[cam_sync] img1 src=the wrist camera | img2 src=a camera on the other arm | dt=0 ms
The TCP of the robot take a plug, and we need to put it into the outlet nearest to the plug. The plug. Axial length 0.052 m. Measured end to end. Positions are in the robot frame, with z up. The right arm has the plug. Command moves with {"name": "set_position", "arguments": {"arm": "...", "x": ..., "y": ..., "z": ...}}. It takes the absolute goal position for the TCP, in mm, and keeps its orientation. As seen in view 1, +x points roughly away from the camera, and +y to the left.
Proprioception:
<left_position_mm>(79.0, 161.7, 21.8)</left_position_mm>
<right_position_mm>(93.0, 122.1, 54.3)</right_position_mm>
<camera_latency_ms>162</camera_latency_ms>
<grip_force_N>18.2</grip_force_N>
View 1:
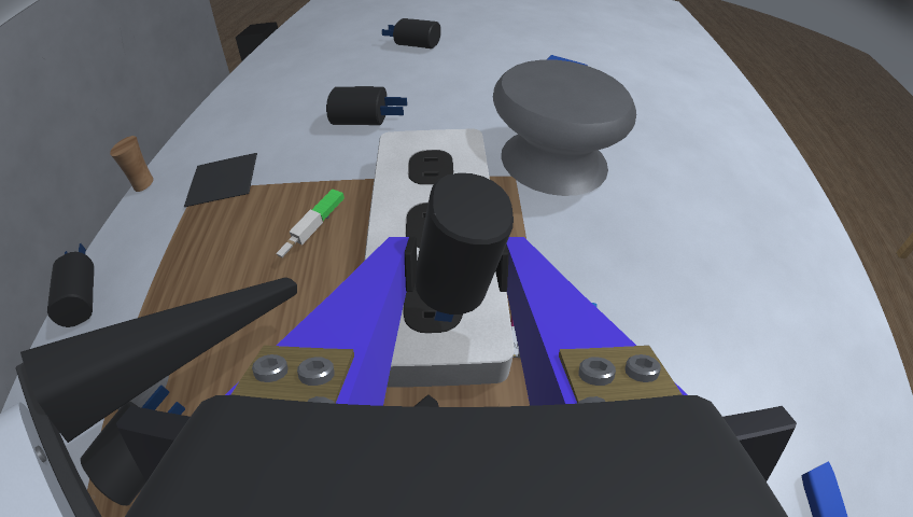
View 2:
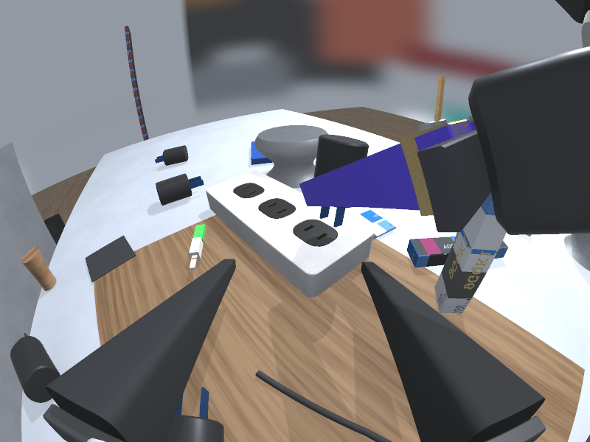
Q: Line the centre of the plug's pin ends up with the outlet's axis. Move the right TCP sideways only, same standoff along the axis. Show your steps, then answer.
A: Now at (93.0, 122.1, 54.3)
Move by (9.9, 4.2, 0.0)
x: 93.0 + 9.9 = 102.9
y: 122.1 + 4.2 = 126.3
z: 54.3 + 0.0 = 54.3
Answer: {"name": "set_position", "arguments": {"arm": "right", "x": 102.9, "y": 126.3, "z": 54.3}}
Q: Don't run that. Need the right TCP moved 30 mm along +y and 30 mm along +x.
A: {"name": "set_position", "arguments": {"arm": "right", "x": 123.0, "y": 152.1, "z": 54.3}}
